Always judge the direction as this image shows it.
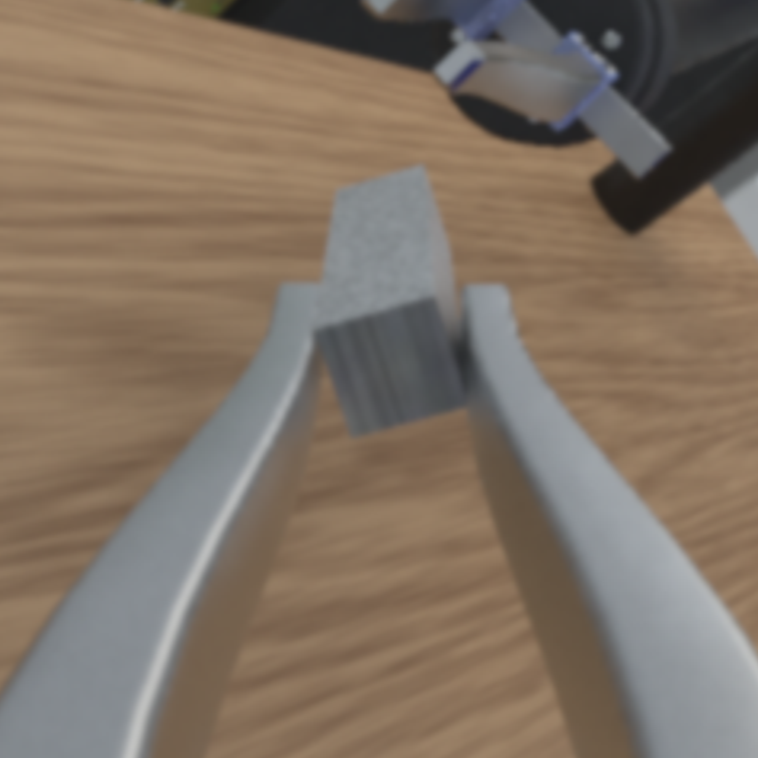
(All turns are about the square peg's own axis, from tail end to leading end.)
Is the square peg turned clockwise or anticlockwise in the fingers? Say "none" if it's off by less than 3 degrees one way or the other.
anticlockwise

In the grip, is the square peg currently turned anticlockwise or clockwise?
anticlockwise
